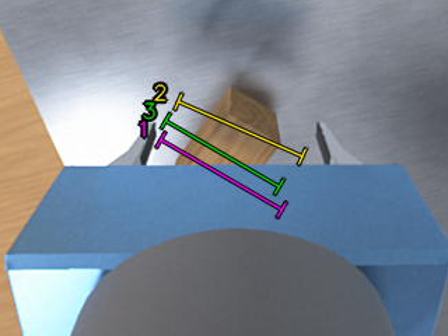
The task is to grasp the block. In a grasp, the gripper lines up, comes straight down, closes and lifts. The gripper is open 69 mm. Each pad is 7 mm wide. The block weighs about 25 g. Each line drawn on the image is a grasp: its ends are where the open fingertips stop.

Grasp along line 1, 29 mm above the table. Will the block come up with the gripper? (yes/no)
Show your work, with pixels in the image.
Open fingertips: (160, 139) and (281, 209)
Way in: clear.
Between the pads: nothing. They close 3 mm short of it.
Answer: no
